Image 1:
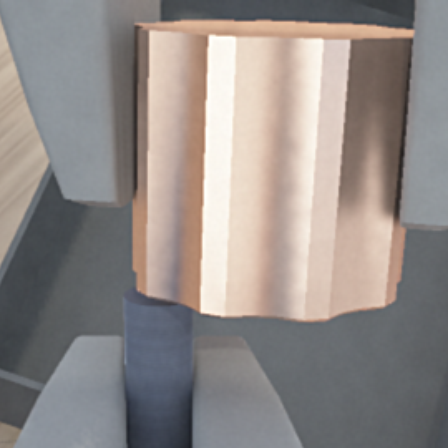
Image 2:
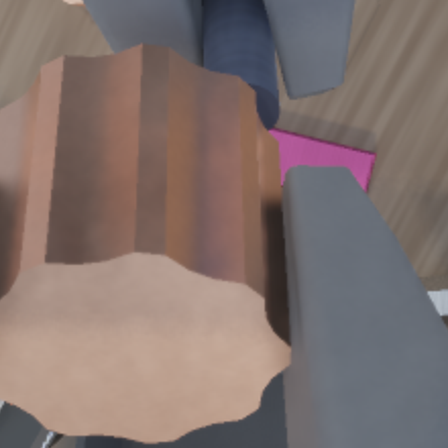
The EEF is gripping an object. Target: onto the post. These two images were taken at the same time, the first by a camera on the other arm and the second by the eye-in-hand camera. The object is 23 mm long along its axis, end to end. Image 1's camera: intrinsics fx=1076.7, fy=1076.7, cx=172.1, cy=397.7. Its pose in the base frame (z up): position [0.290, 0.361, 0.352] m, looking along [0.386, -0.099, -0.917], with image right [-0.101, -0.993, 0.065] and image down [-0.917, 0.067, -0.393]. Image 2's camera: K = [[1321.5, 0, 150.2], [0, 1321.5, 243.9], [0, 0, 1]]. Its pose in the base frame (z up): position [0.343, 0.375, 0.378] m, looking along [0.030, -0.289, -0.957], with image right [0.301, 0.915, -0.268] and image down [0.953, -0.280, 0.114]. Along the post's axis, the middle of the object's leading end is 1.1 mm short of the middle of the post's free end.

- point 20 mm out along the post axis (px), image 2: [251, 285]
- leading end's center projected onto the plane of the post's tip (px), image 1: [264, 292]
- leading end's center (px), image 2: [135, 150]
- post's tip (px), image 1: [158, 294]
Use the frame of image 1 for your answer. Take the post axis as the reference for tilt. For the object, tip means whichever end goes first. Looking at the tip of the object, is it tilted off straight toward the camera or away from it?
Toward
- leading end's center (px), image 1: [265, 281]
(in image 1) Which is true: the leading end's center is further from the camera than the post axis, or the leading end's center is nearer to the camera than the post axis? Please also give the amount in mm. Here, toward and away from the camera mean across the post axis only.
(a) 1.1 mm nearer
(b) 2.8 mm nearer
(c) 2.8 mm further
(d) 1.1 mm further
d
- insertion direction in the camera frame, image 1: [0.00, 0.91, 0.41]
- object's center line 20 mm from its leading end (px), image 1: [277, 59]
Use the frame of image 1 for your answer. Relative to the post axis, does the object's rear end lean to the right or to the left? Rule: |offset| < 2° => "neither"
neither
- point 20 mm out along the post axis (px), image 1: [157, 74]
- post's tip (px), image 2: [242, 112]
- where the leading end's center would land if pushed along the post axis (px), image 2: [135, 141]
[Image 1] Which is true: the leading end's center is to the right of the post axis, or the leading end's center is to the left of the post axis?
right
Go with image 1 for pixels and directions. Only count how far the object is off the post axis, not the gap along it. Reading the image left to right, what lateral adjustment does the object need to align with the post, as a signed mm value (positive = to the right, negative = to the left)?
-10.0 mm
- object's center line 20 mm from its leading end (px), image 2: [128, 331]
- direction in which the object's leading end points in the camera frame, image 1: [-0.02, 0.93, 0.38]
